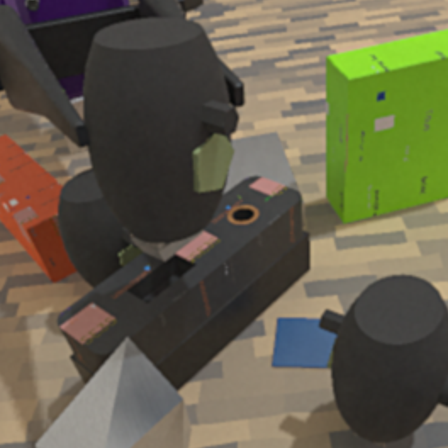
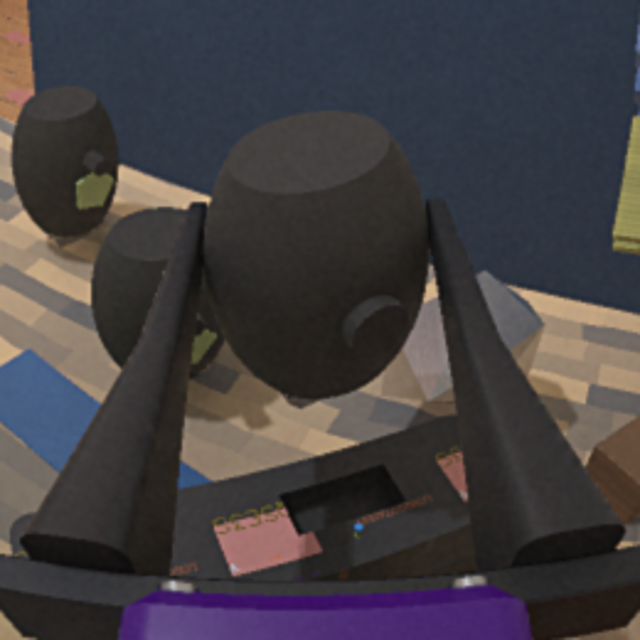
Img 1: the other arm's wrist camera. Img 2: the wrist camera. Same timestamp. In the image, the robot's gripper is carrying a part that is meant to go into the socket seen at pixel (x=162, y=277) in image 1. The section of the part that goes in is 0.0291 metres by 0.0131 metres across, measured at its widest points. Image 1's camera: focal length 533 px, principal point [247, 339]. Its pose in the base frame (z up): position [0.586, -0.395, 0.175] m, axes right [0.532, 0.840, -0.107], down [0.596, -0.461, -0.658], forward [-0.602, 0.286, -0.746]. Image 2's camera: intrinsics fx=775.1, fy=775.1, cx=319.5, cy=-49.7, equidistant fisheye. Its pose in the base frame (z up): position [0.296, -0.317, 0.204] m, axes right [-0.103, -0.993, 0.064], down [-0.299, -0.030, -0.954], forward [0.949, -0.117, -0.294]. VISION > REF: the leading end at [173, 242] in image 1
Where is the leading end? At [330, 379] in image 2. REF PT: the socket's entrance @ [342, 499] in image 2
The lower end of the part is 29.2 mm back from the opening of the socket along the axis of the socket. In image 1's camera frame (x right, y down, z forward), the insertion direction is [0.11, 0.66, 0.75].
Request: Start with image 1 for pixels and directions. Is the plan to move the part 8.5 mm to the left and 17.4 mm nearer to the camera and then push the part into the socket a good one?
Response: Not yet. That move goes the wrong way. Swing the part's back end 7 degrees to the left and 3 degrees nearer to the camera, pivoting on its leading end. Turn it 7 degrees clockwise, as seen from its back end. Move the part 8.5 mm to the left and 17.4 mm further from the camera. Then push it straight in.

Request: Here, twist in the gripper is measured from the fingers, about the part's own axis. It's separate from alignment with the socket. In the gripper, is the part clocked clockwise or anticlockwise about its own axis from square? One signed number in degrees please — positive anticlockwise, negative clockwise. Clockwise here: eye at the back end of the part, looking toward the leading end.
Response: 29
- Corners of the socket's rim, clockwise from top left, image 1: [126, 290], [175, 253], [197, 264], [147, 303]
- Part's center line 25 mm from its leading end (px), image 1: [166, 181]
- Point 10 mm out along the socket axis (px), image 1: [156, 259]
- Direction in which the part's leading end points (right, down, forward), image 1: [0.00, 0.72, 0.70]
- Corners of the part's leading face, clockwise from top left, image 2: [282, 383], [357, 350], [378, 373], [301, 409]
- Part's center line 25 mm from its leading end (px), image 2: [324, 312]
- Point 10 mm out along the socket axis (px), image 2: [346, 479]
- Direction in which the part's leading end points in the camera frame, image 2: [0.07, 0.95, 0.32]
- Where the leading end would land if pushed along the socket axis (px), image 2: [322, 444]
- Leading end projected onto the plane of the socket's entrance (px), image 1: [188, 297]
